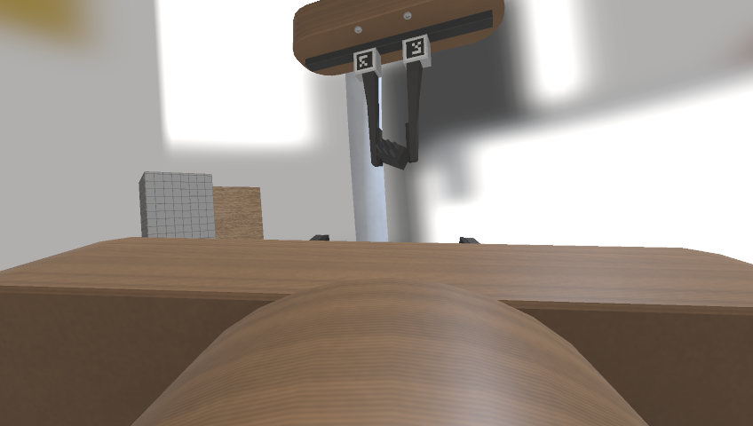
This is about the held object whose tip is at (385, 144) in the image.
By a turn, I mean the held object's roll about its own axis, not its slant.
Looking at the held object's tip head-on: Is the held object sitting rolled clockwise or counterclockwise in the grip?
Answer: Clockwise
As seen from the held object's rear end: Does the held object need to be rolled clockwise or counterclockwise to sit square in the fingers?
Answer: Clockwise
